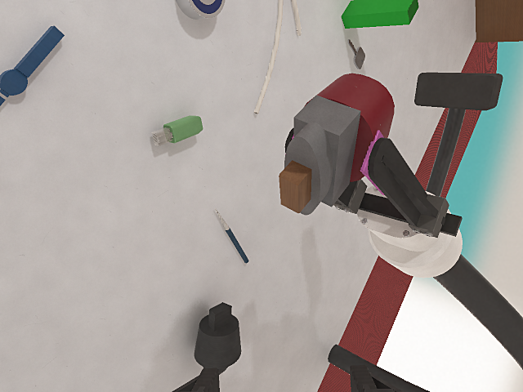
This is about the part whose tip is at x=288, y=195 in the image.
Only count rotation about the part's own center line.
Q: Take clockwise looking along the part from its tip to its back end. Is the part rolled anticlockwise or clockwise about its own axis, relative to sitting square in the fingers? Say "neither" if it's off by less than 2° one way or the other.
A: Clockwise
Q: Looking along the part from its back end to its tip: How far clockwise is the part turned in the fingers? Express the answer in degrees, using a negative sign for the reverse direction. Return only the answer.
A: -16
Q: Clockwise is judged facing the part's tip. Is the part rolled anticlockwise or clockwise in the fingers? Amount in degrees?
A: Clockwise, 16°
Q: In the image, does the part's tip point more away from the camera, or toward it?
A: Toward
